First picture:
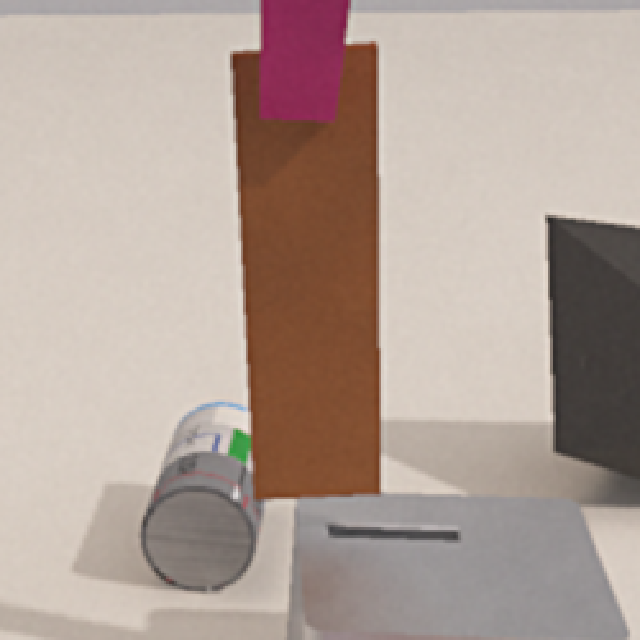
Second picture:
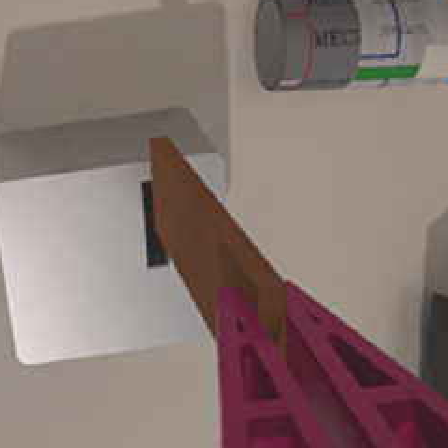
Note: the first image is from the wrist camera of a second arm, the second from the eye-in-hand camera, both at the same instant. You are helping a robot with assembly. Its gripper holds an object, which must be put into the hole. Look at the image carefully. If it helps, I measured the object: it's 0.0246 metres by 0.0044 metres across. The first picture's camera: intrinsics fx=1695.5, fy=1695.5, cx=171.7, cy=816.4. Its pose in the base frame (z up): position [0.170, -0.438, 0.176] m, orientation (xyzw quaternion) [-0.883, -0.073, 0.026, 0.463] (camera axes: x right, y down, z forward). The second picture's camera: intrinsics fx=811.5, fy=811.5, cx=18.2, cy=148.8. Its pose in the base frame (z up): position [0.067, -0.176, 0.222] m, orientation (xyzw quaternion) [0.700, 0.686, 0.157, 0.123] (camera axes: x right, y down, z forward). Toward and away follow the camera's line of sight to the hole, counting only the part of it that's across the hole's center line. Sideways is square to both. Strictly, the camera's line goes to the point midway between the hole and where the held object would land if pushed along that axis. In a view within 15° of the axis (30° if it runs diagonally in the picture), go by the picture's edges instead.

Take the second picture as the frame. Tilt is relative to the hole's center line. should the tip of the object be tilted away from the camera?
no
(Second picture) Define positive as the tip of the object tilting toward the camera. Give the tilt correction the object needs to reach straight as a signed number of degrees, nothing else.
5
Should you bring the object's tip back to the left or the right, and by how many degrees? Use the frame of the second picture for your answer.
The right, 2°
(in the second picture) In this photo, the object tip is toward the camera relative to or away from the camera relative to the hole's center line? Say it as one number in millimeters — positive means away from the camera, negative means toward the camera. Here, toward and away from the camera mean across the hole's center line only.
-14.2
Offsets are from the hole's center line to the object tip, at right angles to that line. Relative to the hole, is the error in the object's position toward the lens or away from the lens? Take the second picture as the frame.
Toward the lens
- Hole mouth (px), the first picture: (393, 532)
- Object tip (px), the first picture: (317, 493)
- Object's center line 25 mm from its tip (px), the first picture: (313, 367)
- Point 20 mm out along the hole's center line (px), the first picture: (403, 434)
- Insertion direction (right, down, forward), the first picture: [-0.02, 0.82, 0.57]
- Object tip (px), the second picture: (160, 184)
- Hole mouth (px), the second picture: (155, 224)
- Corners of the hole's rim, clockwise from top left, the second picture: (141, 182), (162, 179), (168, 264), (148, 267)
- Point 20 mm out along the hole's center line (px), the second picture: (172, 264)
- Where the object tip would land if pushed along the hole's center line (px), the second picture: (155, 172)
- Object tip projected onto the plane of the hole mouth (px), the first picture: (314, 527)
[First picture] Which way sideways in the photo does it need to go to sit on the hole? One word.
right
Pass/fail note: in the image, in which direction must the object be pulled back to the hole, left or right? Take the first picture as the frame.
Right
